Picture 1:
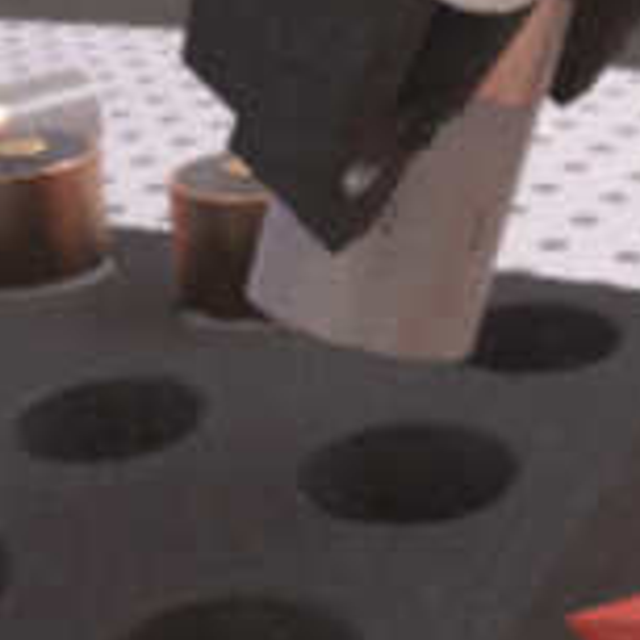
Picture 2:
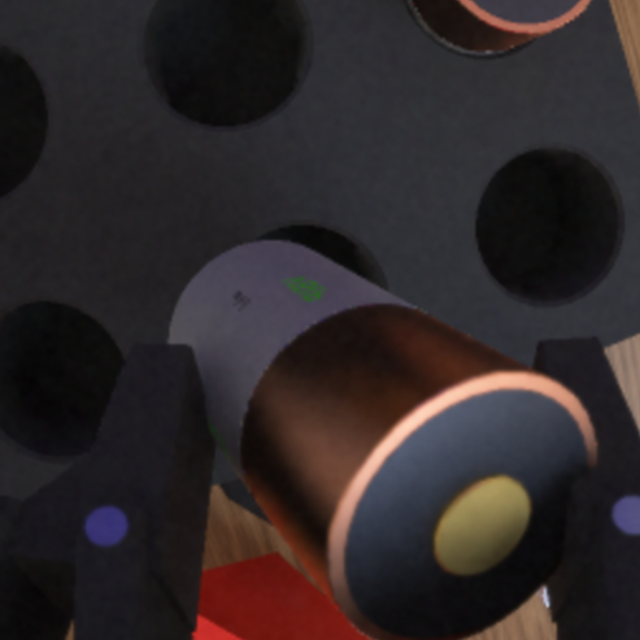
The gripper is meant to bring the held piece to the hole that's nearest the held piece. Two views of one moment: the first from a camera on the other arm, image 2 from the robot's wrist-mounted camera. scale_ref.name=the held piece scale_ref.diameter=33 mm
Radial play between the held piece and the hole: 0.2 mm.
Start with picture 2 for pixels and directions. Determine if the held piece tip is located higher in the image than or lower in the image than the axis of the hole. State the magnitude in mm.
higher, 0.3 mm
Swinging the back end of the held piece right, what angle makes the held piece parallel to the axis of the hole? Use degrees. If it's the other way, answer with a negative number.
-18.3
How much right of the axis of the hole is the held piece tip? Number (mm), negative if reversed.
-8.3
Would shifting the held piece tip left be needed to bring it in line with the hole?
no
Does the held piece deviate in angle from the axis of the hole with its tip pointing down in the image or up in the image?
up
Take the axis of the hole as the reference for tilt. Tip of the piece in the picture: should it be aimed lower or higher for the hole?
lower
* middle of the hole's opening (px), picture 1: (405, 467)
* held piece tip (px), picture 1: (358, 320)
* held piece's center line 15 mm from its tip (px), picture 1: (386, 221)
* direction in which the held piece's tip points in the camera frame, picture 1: [-0.27, 0.91, 0.32]
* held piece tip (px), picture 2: (265, 336)
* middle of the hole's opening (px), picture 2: (303, 308)
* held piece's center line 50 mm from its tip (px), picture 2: (421, 476)
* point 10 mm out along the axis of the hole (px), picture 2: (307, 317)
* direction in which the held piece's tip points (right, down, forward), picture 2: [-0.52, -0.11, 0.85]
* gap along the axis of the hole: 27.3 mm
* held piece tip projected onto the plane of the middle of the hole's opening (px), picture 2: (261, 307)
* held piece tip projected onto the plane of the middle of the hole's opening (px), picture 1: (367, 488)
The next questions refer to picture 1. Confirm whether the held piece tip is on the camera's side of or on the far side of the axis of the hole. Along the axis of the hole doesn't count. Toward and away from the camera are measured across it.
camera's side
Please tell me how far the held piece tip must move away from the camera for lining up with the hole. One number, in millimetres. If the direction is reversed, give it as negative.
+6.0
